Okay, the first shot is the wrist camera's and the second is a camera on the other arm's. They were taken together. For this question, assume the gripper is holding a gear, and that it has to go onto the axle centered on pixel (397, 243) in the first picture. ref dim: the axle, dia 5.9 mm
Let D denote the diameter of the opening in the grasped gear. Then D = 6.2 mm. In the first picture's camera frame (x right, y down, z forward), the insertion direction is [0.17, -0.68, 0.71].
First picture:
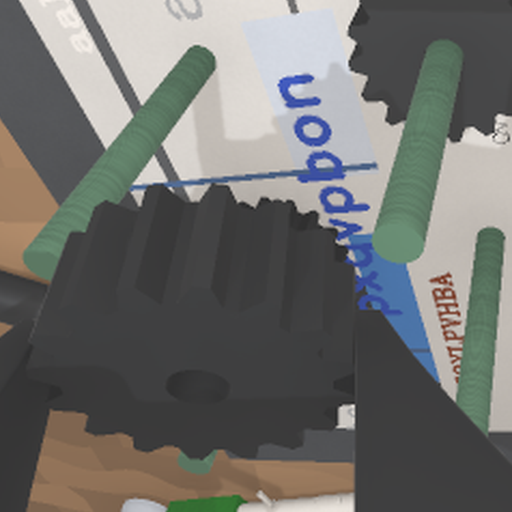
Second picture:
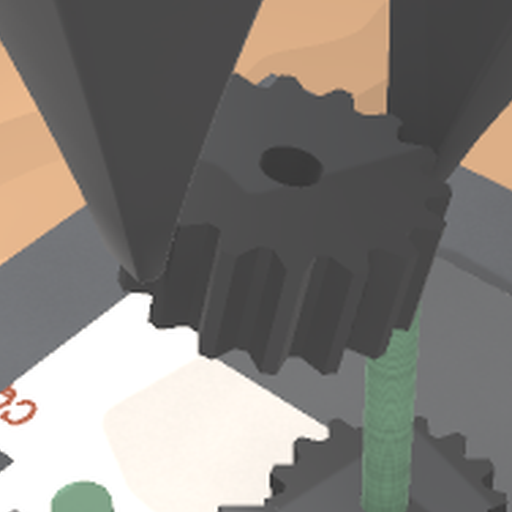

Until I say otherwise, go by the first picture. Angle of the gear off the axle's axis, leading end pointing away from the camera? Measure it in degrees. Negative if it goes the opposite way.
-1
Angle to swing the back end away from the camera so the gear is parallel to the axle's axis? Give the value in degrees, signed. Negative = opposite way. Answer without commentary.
-1
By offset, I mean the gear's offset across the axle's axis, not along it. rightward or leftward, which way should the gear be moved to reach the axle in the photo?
rightward
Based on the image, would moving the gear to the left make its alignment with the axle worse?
Yes
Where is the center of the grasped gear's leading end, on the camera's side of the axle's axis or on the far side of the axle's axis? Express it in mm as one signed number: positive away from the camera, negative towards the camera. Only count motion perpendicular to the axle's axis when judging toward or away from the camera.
8.1
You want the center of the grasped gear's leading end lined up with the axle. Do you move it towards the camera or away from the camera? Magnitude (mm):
Towards, 8.1 mm
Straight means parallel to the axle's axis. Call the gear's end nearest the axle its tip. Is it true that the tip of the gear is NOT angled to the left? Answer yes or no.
no
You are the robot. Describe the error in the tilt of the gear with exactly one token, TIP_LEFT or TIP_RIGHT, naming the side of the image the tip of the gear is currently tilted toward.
TIP_LEFT
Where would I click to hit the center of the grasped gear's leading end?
[215, 288]
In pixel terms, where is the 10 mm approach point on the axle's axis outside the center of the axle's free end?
[381, 309]
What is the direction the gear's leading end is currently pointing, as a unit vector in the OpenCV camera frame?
[-0.03, -0.75, 0.66]
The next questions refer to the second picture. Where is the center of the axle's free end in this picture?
[397, 242]
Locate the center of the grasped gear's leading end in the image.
[266, 267]
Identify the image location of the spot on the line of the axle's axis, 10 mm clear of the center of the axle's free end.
[400, 168]
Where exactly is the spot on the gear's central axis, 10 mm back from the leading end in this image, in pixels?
[286, 186]
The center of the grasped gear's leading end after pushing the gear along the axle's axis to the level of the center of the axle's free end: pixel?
[267, 326]
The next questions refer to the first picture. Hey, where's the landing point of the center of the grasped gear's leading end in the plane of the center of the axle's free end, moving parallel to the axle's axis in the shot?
[239, 238]
